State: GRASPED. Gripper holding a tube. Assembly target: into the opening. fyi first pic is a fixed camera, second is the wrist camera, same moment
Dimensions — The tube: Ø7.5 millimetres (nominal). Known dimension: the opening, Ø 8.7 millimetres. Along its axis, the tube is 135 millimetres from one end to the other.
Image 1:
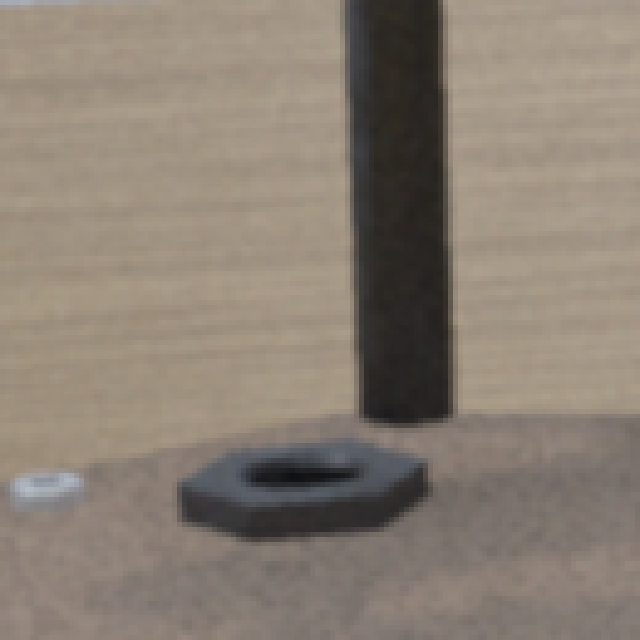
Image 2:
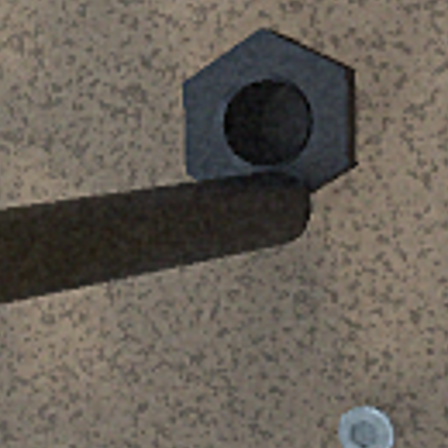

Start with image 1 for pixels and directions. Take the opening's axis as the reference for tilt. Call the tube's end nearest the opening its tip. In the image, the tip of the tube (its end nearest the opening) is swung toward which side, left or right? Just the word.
left

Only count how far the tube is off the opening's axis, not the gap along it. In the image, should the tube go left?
Yes

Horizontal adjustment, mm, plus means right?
-8.2 mm

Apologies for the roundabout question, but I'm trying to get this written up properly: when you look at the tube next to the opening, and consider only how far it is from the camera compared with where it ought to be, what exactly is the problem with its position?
It's too far from the camera

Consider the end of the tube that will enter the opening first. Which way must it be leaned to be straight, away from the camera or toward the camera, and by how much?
Toward the camera, 6°
